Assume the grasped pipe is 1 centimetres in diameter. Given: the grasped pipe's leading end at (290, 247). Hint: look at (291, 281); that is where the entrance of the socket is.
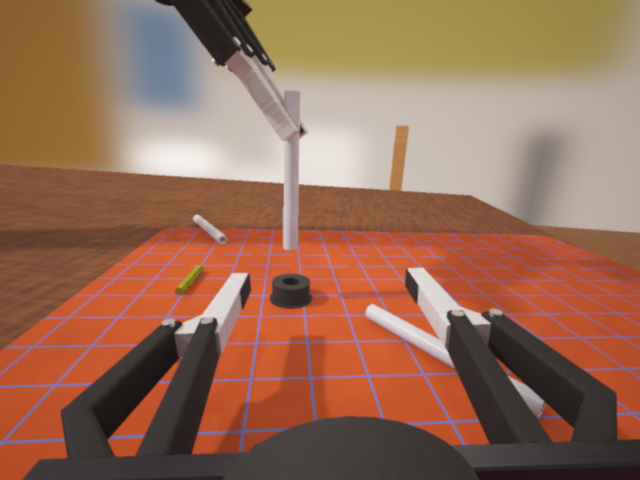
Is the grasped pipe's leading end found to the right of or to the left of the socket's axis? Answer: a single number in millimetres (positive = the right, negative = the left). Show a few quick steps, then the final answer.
Tip at (290, 247), socket at (291, 281)
Gap along the axis ≈ 25.6 mm
Pushed straight in, it lands at (289, 280)
Its miss has a component of 1.6 px to the left
Scale that way ≈ 1.37 px/mm
Offset = 1.6 / 1.37 = 1.2 mm
Answer: -1.2
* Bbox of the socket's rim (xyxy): [282, 277, 300, 284]
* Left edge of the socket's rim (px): (282, 281)
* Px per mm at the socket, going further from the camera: 0.6
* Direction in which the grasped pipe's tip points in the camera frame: [-0.04, 0.96, 0.29]
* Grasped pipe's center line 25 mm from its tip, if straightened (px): (291, 213)
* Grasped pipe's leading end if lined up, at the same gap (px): (292, 248)
